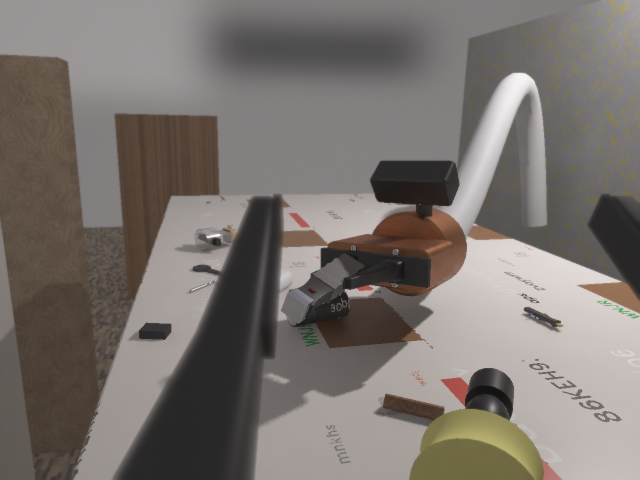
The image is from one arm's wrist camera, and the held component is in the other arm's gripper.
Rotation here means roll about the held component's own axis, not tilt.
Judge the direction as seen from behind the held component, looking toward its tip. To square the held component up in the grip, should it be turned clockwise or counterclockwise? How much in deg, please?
Clockwise, 28°
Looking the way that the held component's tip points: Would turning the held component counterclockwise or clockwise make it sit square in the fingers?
Clockwise
